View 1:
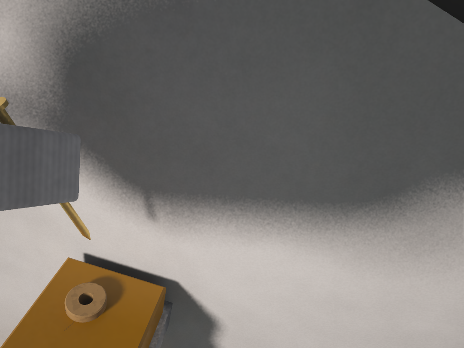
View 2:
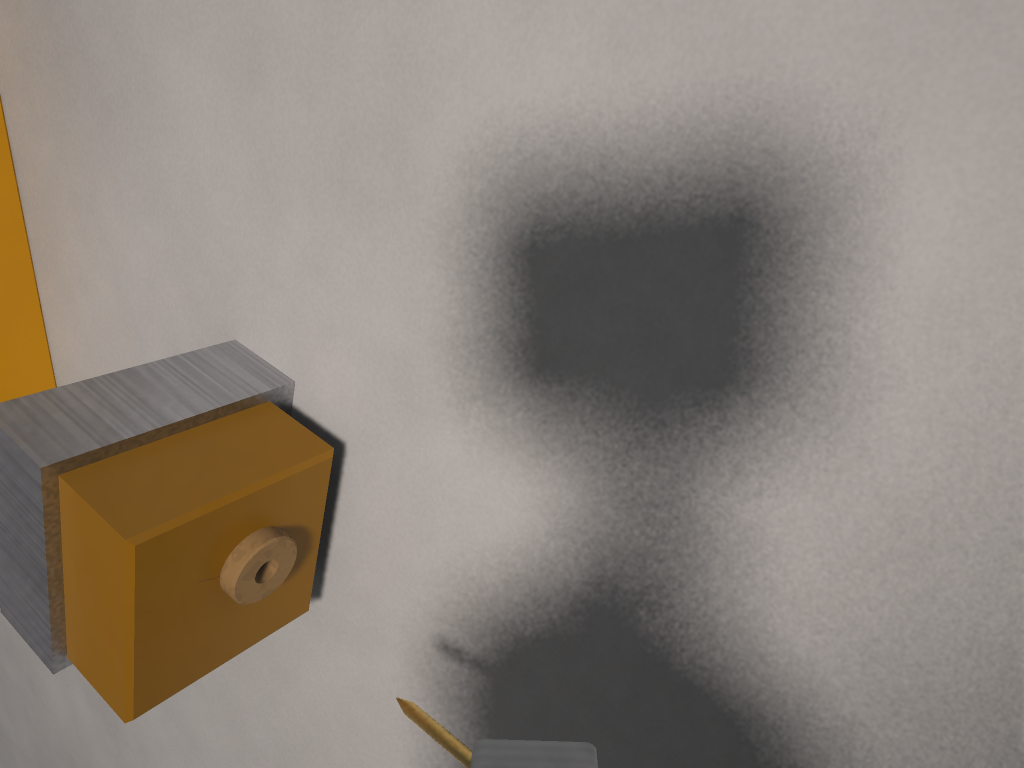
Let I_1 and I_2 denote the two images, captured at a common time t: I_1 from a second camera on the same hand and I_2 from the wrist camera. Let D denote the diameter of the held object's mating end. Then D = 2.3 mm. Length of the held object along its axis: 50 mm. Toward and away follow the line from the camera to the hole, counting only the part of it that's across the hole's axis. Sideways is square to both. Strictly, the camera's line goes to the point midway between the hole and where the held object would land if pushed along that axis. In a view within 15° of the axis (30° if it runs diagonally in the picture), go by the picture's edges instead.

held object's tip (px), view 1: (90, 239)
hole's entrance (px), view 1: (86, 298)
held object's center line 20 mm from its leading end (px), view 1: (59, 196)
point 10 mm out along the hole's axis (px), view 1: (84, 282)
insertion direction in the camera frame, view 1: [-0.20, 0.78, 0.60]
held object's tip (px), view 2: (397, 698)
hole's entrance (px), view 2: (266, 571)
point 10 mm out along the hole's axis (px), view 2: (303, 604)
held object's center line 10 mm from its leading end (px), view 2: (435, 730)
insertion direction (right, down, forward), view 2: [-0.77, -0.46, 0.44]
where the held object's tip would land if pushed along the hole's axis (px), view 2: (266, 582)
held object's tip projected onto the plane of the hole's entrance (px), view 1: (93, 300)

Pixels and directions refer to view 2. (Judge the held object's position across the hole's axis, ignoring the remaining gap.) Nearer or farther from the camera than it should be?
farther

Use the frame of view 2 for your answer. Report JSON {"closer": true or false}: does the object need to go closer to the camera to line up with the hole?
{"closer": true}

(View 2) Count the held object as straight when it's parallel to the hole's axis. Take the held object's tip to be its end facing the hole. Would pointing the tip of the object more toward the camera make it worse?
No

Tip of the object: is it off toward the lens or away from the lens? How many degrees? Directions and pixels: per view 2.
Away from the lens, 21°
